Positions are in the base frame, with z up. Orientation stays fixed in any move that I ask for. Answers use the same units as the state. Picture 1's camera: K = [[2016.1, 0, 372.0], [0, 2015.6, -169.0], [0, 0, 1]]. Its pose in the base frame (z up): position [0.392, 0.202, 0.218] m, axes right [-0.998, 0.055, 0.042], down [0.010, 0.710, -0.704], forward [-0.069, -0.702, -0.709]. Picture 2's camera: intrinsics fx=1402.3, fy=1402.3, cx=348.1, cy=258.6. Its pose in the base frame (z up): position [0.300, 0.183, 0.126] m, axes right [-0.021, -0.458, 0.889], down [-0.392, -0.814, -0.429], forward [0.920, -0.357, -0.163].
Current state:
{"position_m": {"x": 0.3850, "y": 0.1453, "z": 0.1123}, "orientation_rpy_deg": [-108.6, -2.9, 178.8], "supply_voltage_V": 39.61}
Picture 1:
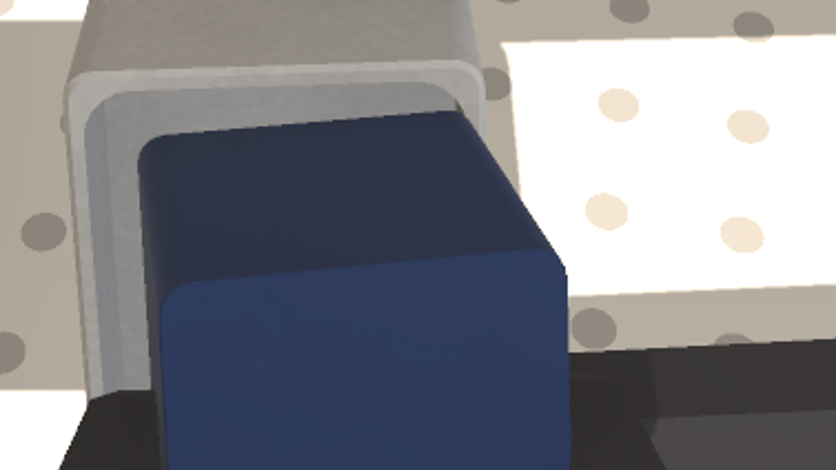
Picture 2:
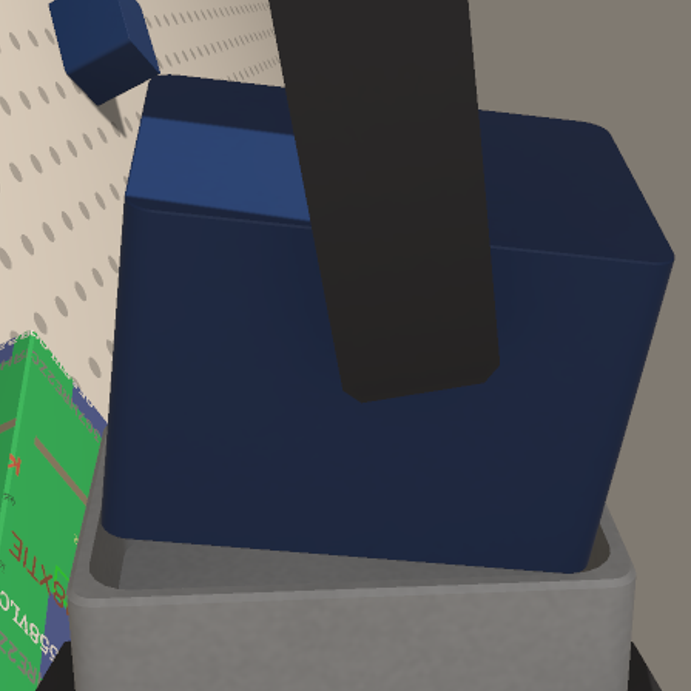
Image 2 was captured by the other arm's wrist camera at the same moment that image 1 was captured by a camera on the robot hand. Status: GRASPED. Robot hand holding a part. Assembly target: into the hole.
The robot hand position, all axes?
{"x": 0.3850, "y": 0.1453, "z": 0.1123}
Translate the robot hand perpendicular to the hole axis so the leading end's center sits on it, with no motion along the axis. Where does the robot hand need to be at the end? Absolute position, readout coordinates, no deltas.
{"x": 0.3872, "y": 0.1452, "z": 0.1124}
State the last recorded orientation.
[-108.6, -2.9, 178.8]
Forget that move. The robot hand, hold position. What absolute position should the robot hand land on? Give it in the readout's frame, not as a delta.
{"x": 0.3850, "y": 0.1453, "z": 0.1123}
